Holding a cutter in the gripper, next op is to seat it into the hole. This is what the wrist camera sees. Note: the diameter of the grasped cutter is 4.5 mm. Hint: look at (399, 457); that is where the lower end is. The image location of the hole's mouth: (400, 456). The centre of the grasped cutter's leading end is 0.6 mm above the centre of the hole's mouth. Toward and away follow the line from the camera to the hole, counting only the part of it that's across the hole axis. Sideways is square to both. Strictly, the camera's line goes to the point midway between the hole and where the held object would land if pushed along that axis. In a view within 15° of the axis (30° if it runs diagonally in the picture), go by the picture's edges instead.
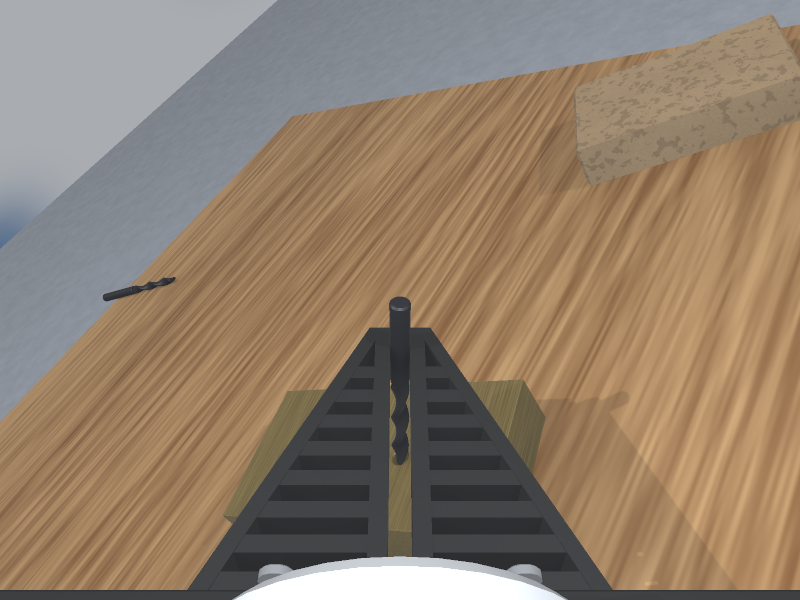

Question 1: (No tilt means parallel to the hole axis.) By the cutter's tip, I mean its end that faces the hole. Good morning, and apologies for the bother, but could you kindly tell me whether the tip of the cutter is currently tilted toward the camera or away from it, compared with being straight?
Away
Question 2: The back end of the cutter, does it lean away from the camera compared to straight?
No
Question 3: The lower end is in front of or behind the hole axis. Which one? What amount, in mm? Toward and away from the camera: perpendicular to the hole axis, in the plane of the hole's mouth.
0.8 mm in front
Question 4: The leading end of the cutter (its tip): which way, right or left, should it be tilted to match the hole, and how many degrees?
Right, 22°
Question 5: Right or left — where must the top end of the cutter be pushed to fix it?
It must be pushed to the left.
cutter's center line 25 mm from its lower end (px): (399, 395)
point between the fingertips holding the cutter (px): (400, 339)
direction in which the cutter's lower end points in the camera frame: [0.00, 0.74, 0.67]
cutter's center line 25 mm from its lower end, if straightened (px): (351, 399)
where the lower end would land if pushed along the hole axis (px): (401, 459)
